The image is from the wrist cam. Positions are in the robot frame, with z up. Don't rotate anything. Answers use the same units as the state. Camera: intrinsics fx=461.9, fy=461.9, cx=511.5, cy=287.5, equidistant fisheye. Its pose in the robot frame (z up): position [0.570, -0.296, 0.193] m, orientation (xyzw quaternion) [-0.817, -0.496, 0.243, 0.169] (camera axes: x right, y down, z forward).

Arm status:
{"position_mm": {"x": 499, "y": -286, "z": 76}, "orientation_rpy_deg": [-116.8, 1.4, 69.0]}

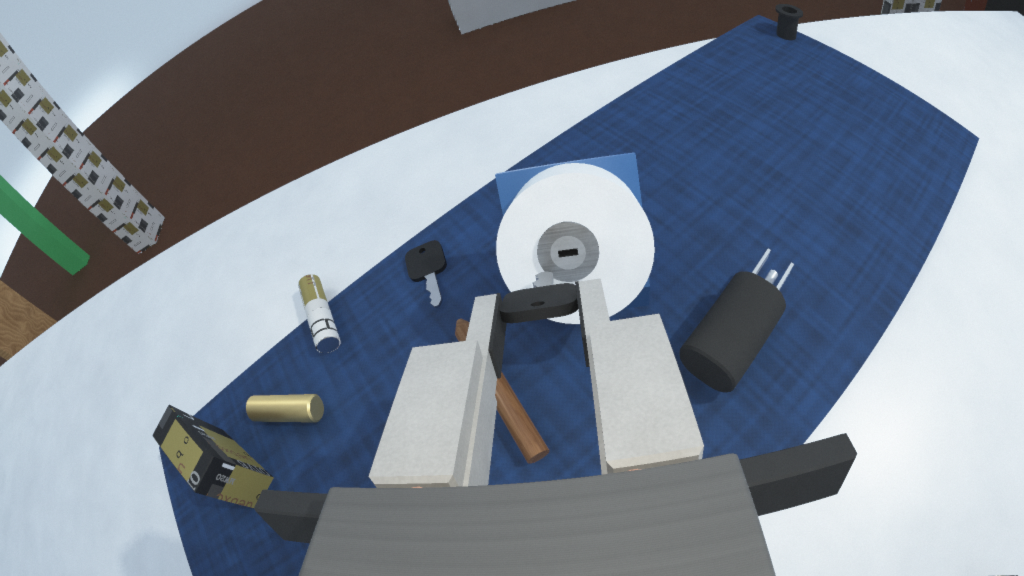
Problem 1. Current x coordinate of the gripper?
499 mm
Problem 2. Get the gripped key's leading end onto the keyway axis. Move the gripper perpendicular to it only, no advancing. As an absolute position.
{"x": 500, "y": -276, "z": 81}
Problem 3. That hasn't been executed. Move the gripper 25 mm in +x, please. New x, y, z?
{"x": 524, "y": -286, "z": 76}
